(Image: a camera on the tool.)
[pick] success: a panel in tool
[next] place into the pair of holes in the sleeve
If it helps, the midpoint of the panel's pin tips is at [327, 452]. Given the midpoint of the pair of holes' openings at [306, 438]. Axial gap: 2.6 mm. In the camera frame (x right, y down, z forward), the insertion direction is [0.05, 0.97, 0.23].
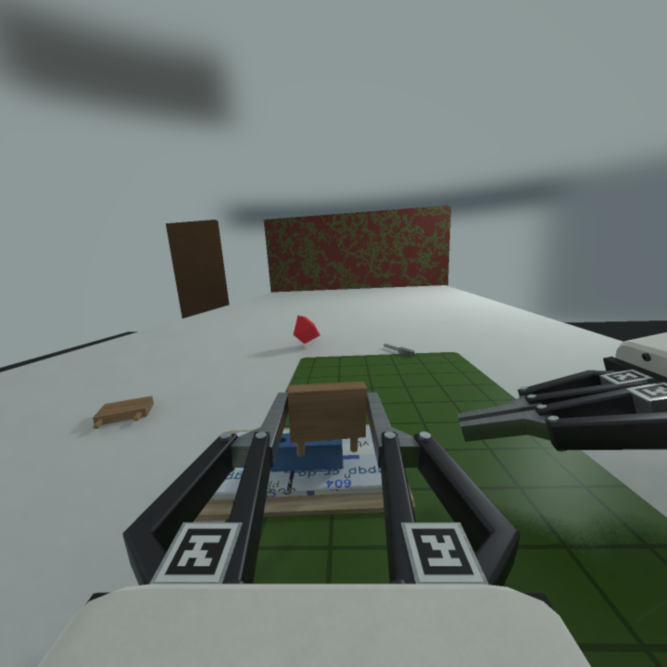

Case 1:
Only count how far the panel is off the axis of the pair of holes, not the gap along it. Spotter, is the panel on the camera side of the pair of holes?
Yes
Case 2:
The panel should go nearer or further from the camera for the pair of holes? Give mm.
Further, 21 mm.
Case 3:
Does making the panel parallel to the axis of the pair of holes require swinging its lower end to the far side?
no
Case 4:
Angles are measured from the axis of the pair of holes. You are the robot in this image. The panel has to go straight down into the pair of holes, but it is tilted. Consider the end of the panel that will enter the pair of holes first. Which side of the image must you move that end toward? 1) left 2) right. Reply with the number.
2
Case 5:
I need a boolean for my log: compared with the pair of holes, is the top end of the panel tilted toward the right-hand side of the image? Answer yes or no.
yes
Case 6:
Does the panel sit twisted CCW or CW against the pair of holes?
It sits twisted 7° CCW.
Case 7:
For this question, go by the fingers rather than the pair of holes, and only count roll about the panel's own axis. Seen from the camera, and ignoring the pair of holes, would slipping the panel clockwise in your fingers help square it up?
Yes
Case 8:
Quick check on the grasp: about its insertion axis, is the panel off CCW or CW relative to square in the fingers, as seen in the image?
CCW
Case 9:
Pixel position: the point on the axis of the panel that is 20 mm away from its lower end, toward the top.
[327, 423]
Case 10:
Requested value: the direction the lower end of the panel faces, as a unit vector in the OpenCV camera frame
[0.00, 0.96, 0.28]
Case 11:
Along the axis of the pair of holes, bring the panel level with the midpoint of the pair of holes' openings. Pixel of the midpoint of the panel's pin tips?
[328, 456]
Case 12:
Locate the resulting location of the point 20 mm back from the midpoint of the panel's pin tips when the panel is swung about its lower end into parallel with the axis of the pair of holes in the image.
[325, 422]
